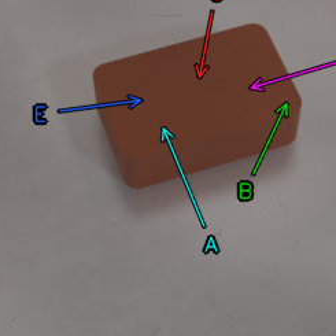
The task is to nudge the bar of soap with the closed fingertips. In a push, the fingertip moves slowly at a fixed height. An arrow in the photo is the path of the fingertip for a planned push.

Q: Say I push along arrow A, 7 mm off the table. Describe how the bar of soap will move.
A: It slides, and turns clockwise by about 25° (seen from above).
